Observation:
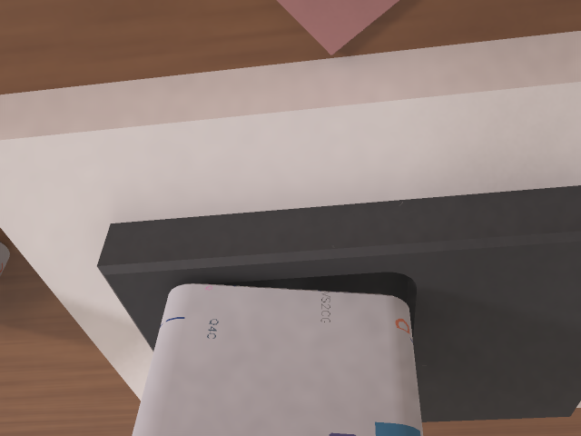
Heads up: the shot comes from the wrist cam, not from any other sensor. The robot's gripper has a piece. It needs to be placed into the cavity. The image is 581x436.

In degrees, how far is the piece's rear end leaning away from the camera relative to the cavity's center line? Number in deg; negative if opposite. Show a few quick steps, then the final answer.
If it were straight, the piece would be seen about 62° from end-on
It's seen about 61° from end-on
Its rear end leans 62 - 61 = 1° closer to the camera, so its leading end points farther from the camera
=> -1
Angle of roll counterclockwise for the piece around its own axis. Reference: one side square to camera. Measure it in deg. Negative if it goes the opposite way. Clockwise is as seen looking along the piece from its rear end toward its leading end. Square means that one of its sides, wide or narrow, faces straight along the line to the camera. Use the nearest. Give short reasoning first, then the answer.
Across its leading end, its midline runs from (184, 342) to (391, 355)
Square to the camera, that would run from (184, 341) to (390, 356)
So it's rolled about 1° counterclockwise
=> 1
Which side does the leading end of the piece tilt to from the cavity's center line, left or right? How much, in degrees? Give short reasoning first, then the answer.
Leading end at (287, 349)
10 mm back along its center line: (284, 387)
If it were straight, that would be at (286, 387)
The difference has a component of 2.0 px left
At about 4.27 px/mm, that's 2.0 / 4.27 = 0.5 mm
Its rear end leans asin(0.5 / 10) = 3° that way, so its leading end points right
=> 3 degrees right
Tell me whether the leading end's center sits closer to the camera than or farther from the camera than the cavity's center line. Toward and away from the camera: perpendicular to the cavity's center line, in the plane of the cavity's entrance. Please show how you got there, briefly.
Leading end at (287, 349), cavity at (304, 340)
Gap along the axis ≈ 3.5 mm
Pushed straight in, it lands at (287, 336)
Its miss has a component of 4.4 px closer to the camera
Scale that way ≈ 2.0 px/mm
Offset = 4.4 / 2.0 = 2.2 mm
=> Closer
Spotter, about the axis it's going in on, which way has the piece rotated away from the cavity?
Clockwise
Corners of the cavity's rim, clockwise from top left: (169, 286), (418, 269), (409, 383), (223, 391)
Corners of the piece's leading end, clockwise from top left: (168, 281), (410, 295), (377, 400), (196, 388)
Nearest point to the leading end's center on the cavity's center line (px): (304, 353)
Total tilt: 3 degrees
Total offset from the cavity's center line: 4.9 mm
